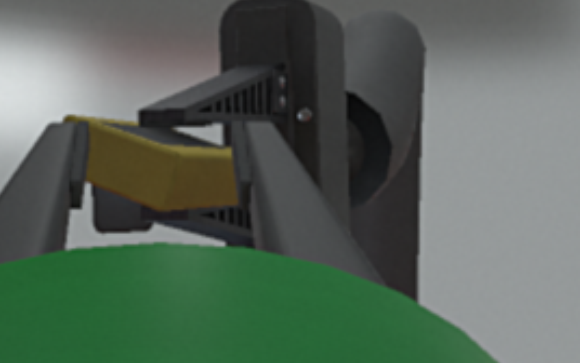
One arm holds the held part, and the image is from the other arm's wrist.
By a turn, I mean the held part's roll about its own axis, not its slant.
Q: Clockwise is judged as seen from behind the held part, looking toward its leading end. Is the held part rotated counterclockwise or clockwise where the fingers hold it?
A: Counterclockwise
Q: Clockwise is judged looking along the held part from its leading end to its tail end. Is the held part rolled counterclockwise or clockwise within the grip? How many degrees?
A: Clockwise, 18.9 degrees
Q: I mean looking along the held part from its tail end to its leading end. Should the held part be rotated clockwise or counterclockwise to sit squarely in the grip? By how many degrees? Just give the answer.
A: Clockwise, 18.9 degrees
